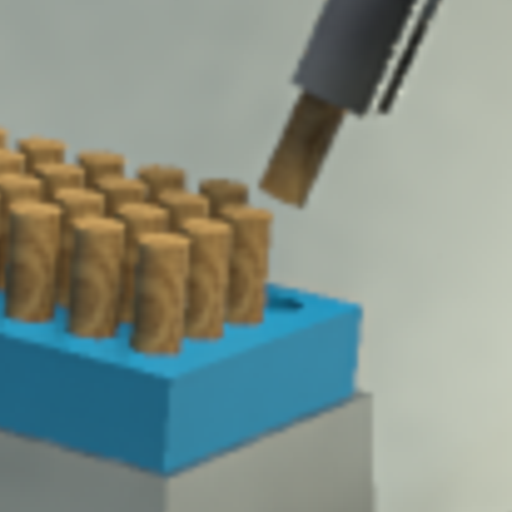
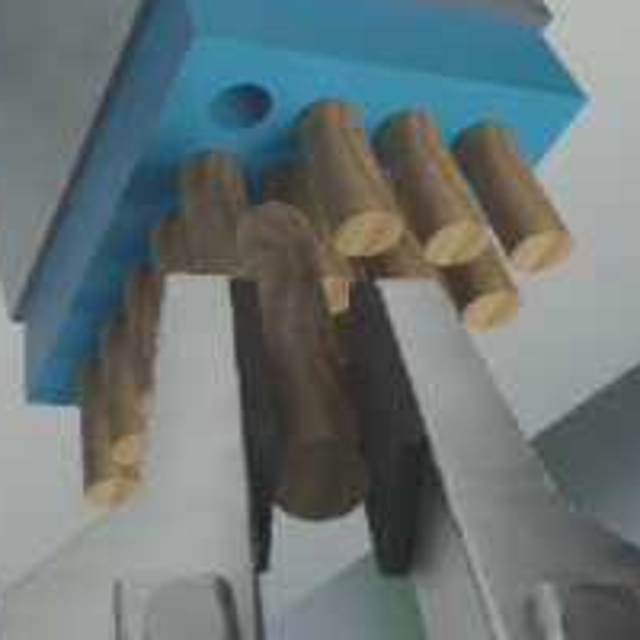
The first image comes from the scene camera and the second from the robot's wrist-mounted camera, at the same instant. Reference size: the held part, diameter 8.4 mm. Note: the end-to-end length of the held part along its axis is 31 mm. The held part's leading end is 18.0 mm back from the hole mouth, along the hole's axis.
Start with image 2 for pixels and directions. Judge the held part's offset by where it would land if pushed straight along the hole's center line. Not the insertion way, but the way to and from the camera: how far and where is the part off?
1.0 mm too far from the camera
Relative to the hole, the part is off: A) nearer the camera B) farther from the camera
B
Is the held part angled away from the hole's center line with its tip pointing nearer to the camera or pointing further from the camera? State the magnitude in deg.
Further, 20 deg
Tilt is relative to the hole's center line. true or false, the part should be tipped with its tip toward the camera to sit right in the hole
true
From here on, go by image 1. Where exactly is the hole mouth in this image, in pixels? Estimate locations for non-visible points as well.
(277,303)
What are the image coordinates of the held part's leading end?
(280,196)
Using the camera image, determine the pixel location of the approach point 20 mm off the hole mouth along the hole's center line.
(287,185)
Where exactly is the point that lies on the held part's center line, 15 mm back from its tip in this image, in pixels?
(319,112)
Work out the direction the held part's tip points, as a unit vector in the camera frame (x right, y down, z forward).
[-0.41, 0.83, 0.37]
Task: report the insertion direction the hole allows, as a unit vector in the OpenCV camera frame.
[-0.07, 0.89, 0.46]
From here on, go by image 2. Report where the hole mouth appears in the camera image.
(240,107)
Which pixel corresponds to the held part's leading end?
(273,234)
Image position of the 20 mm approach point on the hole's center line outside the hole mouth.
(278,243)
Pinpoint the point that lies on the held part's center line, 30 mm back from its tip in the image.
(316,473)
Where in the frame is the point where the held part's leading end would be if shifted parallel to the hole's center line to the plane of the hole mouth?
(239,113)
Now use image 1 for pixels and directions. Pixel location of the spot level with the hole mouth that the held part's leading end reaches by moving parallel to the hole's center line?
(271,303)
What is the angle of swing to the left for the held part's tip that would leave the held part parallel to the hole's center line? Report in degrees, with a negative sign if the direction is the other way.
-20
